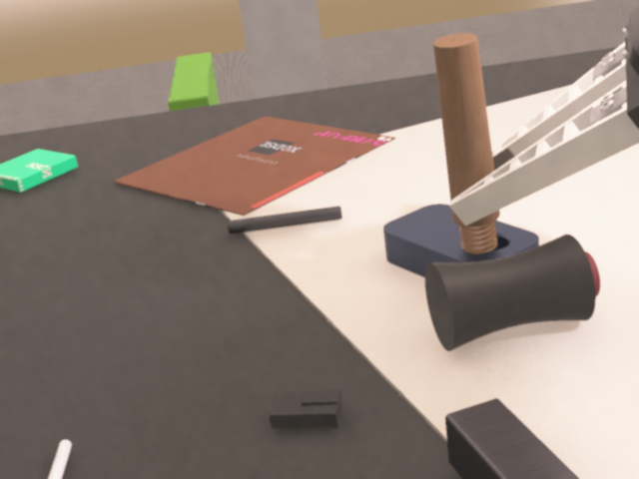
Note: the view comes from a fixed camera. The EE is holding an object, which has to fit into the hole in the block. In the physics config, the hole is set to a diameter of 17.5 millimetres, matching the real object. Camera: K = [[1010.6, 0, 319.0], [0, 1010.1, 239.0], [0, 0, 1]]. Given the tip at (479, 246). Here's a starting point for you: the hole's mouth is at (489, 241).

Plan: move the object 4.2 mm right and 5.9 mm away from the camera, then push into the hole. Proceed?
No. Tilt the object's top 3 degrees right and 3 degrees away from the camera, pivoting on its tip. Then make that move, and push it straight in.
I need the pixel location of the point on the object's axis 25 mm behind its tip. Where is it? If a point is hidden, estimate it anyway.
(473, 195)
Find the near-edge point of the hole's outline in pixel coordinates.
(489, 250)
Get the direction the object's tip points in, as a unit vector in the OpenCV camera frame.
[0.18, 0.88, 0.45]
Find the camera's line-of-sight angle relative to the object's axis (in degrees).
61
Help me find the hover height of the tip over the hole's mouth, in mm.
0.7
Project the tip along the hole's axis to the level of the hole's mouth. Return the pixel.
(479, 247)
